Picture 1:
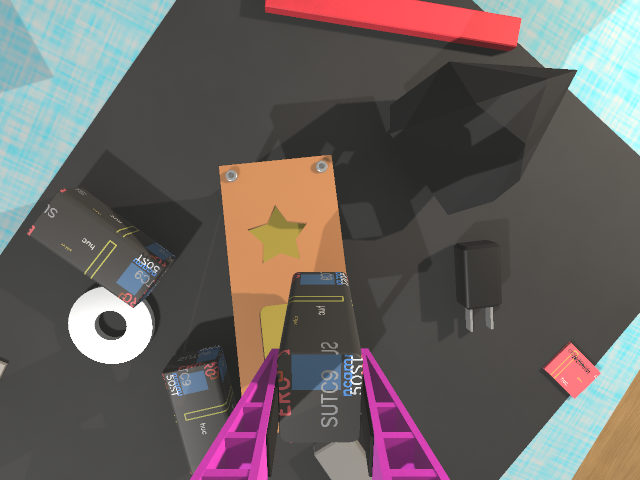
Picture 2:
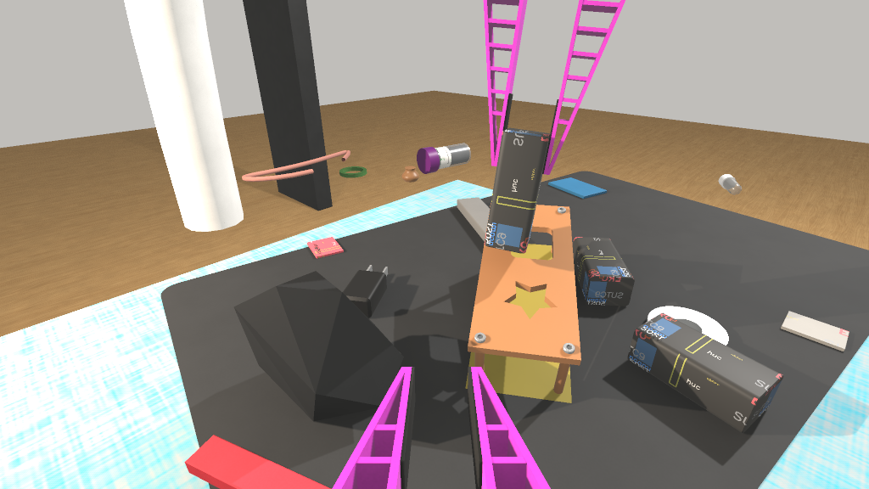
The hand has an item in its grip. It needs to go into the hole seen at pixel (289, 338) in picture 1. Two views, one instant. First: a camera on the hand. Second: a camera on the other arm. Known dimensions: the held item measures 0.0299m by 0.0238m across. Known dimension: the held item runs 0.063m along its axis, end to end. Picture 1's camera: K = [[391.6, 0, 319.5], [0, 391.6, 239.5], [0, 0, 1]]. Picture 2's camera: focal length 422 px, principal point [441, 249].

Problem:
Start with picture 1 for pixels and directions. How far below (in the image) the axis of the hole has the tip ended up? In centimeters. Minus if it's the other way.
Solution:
-1.64
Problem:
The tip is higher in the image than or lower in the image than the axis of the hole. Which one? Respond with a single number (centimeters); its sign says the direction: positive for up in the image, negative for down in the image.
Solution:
1.64
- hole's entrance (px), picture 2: [532, 241]
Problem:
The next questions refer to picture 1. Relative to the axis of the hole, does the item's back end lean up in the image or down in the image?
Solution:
down
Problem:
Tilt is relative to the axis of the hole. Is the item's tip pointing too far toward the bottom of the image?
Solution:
No
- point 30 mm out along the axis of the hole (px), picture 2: [537, 202]
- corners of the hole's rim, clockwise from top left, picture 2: [513, 224], [552, 227], [553, 260], [510, 256]
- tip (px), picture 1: [320, 303]
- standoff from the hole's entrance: 1.07 cm
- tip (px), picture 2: [507, 242]
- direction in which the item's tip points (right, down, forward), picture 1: [0.00, -0.28, 0.96]
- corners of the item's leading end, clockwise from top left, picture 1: [292, 271], [347, 271], [346, 334], [293, 334]
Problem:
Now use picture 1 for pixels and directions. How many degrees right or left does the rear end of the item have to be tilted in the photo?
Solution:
2.8° right.
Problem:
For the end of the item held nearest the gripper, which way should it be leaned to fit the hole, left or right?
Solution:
right
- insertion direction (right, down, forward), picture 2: [0.05, 0.75, 0.66]
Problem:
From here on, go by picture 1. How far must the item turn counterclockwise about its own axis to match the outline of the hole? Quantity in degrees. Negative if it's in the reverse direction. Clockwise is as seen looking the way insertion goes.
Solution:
6.3
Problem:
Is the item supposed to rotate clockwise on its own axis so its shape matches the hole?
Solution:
no
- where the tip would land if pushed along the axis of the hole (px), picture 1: [318, 302]
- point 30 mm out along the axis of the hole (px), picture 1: [288, 350]
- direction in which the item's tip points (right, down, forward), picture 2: [-0.11, 0.92, 0.36]
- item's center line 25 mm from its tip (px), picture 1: [320, 332]
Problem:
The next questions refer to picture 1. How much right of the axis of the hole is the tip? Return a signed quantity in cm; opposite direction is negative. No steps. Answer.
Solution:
1.32
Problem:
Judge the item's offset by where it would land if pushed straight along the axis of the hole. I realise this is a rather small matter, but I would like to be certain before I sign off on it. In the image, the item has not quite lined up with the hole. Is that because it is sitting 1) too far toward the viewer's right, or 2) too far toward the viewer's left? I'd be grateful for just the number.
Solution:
1
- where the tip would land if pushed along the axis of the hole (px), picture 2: [506, 255]
